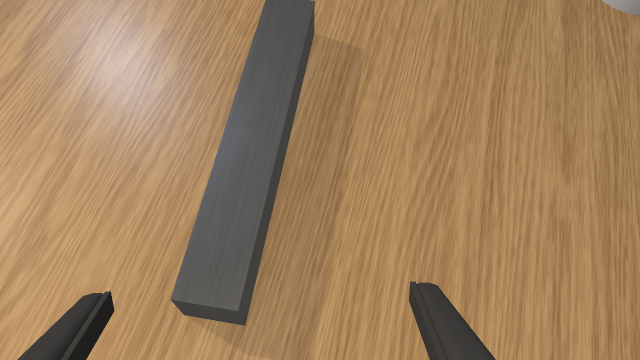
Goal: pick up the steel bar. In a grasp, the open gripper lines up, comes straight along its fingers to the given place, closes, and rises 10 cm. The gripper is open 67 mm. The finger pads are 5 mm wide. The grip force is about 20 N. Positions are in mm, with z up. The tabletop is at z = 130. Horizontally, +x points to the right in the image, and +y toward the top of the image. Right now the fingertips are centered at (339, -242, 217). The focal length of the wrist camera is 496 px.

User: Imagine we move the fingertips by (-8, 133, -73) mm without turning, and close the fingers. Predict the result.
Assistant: It swings in the fingers, since they grip too far from its center of mass.
